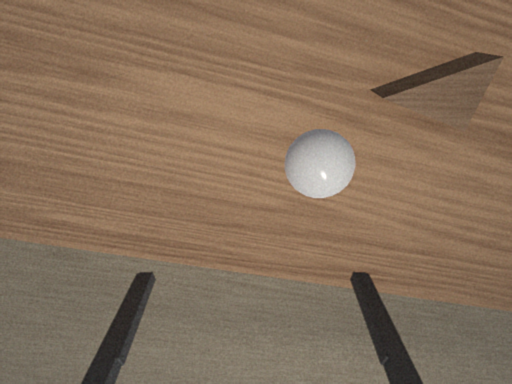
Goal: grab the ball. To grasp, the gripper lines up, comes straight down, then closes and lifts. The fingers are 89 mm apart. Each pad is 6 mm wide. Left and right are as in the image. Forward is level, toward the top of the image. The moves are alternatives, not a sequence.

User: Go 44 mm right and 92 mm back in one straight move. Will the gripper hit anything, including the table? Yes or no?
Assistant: No

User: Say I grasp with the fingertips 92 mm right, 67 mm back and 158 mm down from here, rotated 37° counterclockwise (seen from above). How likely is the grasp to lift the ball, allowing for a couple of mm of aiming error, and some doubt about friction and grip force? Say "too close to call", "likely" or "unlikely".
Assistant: unlikely

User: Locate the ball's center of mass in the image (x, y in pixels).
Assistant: [318, 163]

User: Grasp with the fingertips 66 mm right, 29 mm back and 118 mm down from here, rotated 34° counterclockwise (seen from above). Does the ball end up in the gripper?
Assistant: No.

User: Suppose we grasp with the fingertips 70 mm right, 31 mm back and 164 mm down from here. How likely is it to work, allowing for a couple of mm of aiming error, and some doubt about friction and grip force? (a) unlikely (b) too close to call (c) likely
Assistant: c

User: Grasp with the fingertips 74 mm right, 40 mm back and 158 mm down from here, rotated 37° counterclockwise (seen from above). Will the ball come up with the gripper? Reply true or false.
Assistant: true

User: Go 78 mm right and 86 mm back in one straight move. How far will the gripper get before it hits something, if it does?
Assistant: All the way
